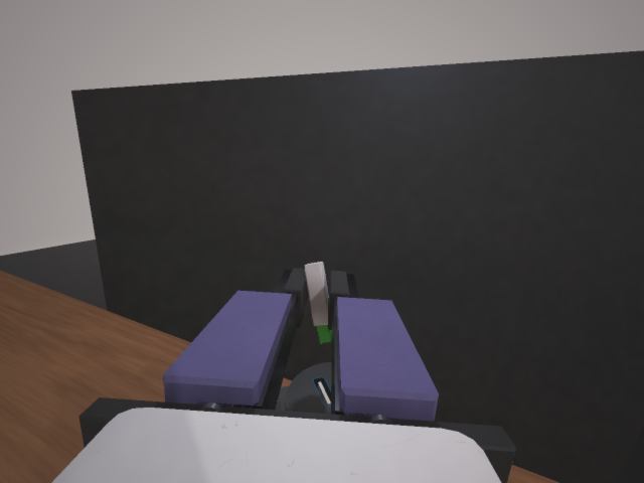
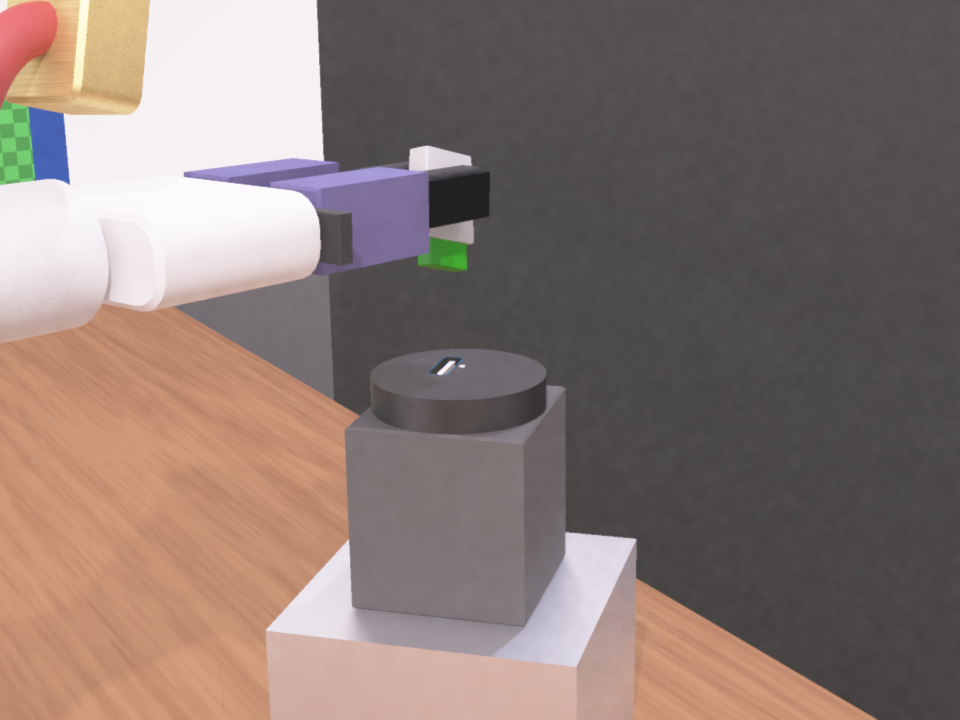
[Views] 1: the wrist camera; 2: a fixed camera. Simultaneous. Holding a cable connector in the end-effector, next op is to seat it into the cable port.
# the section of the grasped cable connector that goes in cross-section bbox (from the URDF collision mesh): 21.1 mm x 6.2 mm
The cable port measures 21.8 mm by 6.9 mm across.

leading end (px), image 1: x=326, y=336
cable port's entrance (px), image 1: x=324, y=391
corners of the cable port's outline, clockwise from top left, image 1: x=312, y=379, x=323, y=377, x=336, y=404, x=325, y=407
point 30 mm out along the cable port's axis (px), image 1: x=327, y=347
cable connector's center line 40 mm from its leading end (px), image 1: x=314, y=265
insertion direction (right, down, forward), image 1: [-0.07, 0.96, 0.27]
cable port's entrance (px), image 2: x=445, y=365
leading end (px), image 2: x=442, y=268
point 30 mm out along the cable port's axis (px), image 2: x=443, y=284
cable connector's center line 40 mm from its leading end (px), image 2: x=440, y=157
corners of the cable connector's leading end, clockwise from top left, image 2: x=416, y=266, x=430, y=264, x=468, y=270, x=454, y=272
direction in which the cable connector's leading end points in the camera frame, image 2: [0.02, 1.00, -0.09]
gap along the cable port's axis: 3.6 cm
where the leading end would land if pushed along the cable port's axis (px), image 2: x=444, y=364
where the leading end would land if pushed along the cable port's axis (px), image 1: x=322, y=389

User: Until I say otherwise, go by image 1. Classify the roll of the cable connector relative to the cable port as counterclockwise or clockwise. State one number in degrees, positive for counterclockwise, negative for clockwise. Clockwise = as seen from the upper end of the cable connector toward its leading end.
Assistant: -22

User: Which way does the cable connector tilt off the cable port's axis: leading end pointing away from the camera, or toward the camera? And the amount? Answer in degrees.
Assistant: toward, 17°

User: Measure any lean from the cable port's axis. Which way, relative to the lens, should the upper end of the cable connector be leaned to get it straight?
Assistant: Toward the lens

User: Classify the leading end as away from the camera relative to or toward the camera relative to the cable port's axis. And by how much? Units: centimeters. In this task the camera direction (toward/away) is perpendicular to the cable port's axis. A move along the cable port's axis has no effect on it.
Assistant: away, 0.1 cm

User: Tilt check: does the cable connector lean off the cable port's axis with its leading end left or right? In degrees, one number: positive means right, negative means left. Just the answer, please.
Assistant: 14

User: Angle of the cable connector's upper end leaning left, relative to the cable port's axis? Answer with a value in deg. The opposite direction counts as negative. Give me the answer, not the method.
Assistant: 14
